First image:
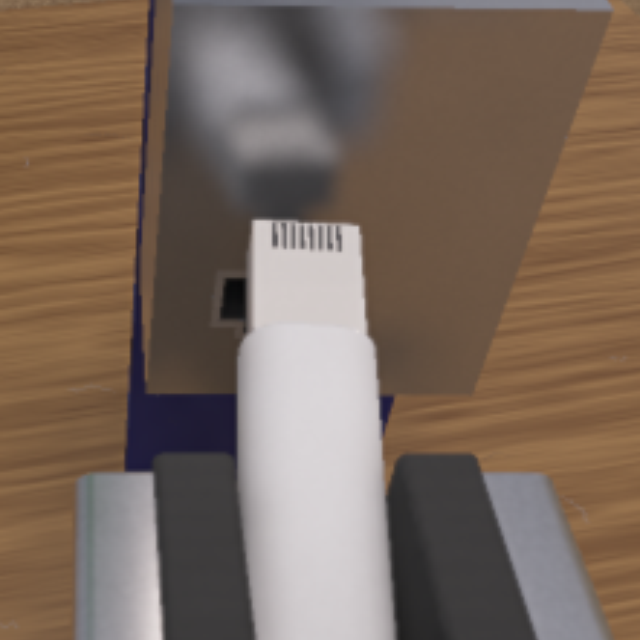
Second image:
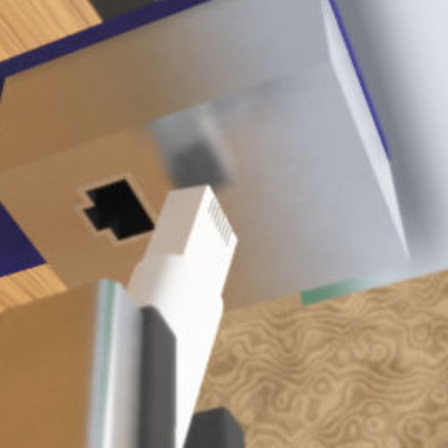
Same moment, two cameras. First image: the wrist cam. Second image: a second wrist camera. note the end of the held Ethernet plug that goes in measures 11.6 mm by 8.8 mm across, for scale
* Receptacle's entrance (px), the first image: [270, 299]
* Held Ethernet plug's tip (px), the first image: [301, 239]
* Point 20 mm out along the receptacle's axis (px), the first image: [291, 417]
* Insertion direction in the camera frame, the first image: [0.00, -0.70, 0.72]
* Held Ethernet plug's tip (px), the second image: [203, 214]
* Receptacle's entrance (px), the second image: [121, 210]
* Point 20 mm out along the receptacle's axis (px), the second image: [114, 305]
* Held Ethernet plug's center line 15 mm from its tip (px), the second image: [179, 286]
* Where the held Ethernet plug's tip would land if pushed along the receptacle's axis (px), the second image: [203, 191]
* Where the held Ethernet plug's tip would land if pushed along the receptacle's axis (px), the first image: [295, 211]

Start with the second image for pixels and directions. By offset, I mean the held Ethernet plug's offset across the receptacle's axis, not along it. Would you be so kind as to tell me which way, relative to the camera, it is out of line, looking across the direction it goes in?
Toward the camera

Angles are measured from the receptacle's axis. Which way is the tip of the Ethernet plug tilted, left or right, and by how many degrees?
Right, 14 degrees

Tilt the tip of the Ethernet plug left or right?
Left

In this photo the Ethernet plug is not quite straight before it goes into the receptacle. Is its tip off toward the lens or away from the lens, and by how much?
Toward the lens, 2°

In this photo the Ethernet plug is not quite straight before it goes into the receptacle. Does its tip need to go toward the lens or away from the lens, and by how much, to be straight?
Away from the lens, 2°

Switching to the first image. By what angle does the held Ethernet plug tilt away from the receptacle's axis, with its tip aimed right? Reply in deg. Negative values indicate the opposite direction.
8

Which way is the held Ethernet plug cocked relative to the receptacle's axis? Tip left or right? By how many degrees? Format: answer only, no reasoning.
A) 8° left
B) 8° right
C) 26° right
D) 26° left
B
